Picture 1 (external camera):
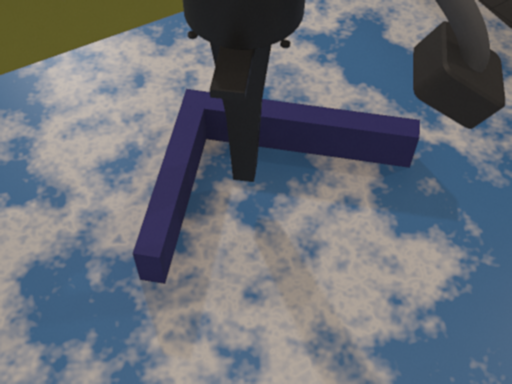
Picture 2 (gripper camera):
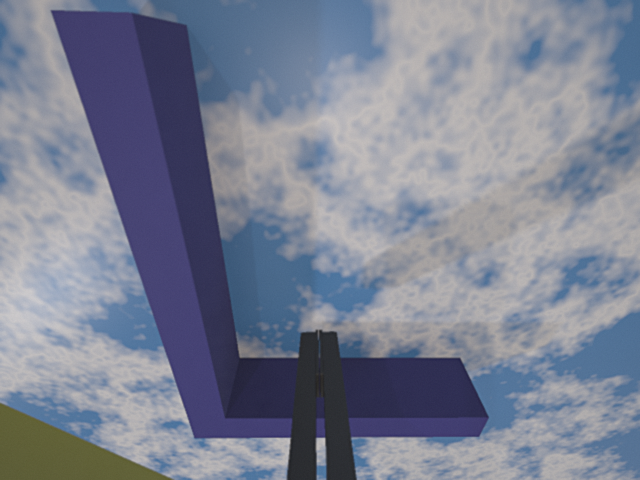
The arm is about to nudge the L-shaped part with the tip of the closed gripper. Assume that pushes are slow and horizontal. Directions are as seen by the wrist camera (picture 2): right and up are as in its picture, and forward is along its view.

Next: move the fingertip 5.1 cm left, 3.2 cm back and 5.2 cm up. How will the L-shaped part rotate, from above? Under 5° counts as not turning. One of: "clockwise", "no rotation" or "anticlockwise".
anticlockwise

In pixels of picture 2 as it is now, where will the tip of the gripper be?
(152, 206)

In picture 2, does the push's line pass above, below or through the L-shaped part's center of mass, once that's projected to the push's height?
Above it

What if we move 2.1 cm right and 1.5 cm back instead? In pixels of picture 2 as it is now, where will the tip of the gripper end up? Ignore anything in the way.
(377, 354)

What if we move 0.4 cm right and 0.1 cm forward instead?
(329, 340)
